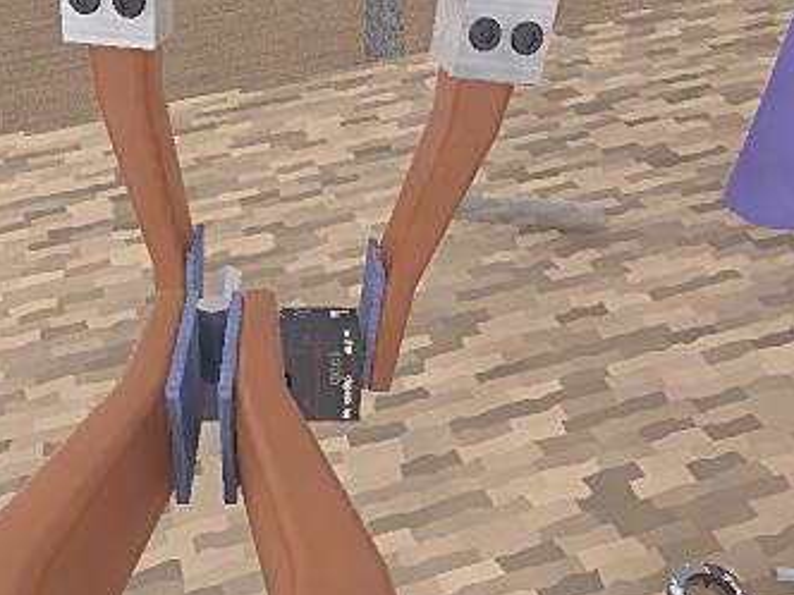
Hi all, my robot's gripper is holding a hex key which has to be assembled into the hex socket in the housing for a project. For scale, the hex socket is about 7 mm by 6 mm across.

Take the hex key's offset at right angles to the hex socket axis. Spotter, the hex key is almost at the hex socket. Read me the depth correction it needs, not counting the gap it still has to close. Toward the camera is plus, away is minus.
-27 mm
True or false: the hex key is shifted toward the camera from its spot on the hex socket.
True
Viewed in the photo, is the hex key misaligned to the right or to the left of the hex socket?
Left
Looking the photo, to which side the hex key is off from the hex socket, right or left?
Left
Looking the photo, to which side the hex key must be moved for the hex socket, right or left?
Right
